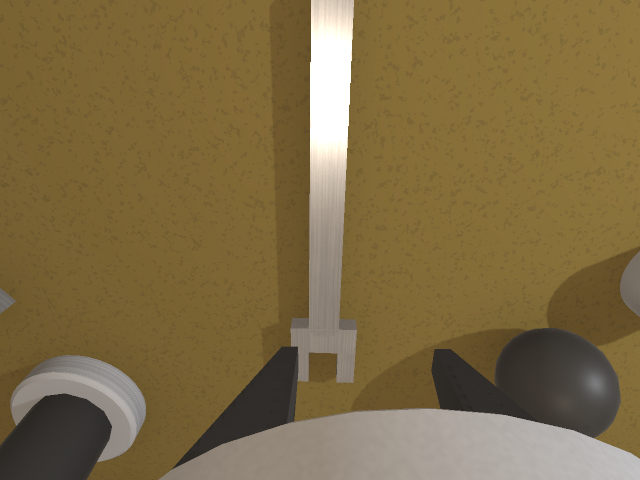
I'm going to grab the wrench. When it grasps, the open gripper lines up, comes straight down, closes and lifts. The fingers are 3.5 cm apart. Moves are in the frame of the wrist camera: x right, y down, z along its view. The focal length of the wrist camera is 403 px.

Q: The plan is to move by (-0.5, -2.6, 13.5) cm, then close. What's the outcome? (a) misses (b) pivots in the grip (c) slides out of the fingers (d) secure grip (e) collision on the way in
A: d
